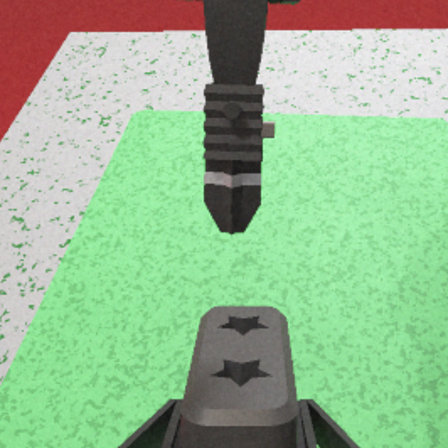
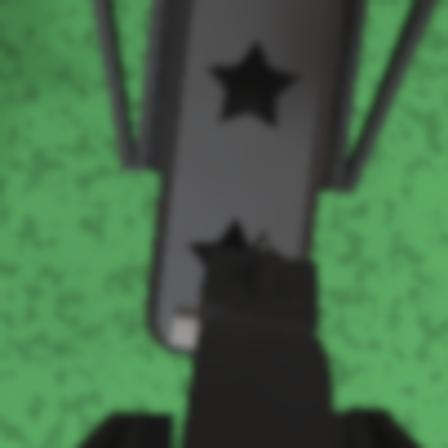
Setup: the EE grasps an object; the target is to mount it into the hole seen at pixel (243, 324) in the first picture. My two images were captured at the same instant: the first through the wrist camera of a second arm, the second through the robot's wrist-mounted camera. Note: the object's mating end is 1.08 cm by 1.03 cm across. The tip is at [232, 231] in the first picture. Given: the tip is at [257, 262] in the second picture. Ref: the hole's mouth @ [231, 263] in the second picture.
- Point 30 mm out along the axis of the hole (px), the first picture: [245, 185]
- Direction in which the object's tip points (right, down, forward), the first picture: [-0.03, 0.99, 0.16]
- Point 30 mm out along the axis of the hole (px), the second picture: [224, 365]
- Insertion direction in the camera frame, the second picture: [-0.04, -0.14, 0.99]
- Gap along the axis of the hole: 22.4 mm
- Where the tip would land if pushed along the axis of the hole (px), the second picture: [258, 197]
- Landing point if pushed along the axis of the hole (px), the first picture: [231, 340]
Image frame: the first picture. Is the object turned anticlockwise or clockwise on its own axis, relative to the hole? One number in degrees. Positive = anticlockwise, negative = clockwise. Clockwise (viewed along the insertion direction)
-1.9
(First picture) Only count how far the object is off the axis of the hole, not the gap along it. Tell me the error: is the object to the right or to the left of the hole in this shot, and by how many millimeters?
To the left, 2.5 millimeters
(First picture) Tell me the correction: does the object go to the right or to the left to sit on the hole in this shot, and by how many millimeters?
To the right, 2.5 millimeters
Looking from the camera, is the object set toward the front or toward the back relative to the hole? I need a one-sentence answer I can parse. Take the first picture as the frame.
It is set toward the front.
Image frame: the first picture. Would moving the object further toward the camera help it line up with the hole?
No
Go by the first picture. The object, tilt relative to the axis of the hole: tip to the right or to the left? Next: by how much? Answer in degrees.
0.6° left
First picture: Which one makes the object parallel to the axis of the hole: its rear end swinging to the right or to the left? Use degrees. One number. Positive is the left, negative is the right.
+0.6
